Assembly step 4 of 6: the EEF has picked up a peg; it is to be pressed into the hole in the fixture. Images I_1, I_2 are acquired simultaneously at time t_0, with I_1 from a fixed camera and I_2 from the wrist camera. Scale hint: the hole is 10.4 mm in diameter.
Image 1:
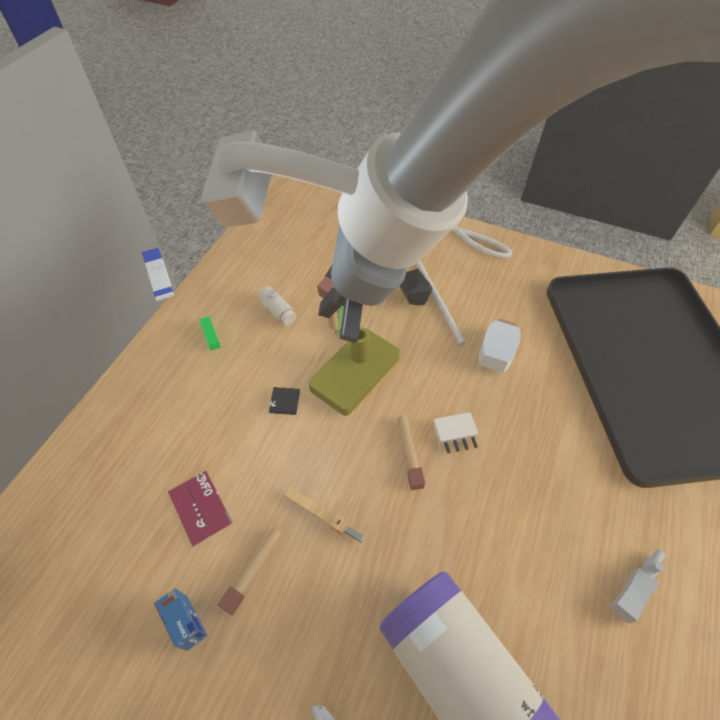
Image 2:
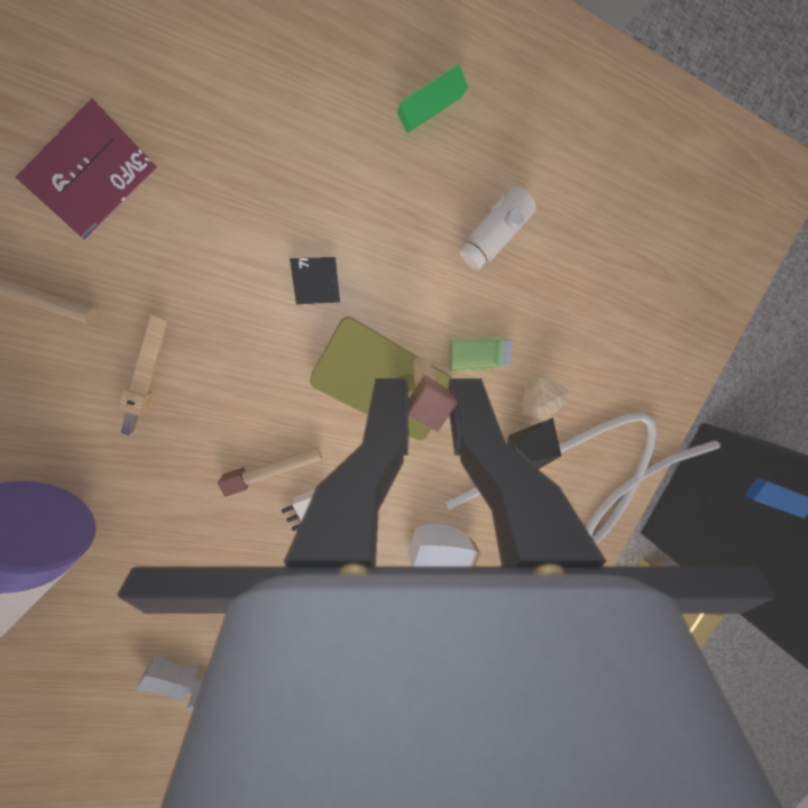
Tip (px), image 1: (333, 324)
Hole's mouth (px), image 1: (359, 334)
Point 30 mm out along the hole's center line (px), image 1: (360, 312)
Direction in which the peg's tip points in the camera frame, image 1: [0.02, 0.41, 0.91]
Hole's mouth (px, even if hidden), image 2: (417, 404)
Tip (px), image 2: (421, 365)
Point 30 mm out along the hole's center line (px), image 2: (431, 425)
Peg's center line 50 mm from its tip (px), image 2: (429, 396)
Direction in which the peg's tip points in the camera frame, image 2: [0.00, -0.31, 0.95]
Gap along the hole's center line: 0.0111 m
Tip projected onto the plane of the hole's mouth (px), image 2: (416, 361)
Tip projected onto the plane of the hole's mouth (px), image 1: (333, 332)
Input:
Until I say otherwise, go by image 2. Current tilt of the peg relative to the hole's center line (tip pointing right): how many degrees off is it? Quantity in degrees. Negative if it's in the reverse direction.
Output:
10
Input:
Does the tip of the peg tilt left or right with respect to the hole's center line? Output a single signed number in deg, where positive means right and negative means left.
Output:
10
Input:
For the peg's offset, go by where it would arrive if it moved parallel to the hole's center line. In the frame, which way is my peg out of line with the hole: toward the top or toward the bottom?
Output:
top
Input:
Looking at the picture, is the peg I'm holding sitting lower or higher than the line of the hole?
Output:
higher
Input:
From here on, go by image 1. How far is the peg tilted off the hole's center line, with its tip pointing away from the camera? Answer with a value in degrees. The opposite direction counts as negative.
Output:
10
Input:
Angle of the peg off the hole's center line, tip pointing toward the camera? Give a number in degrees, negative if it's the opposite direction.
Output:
-10
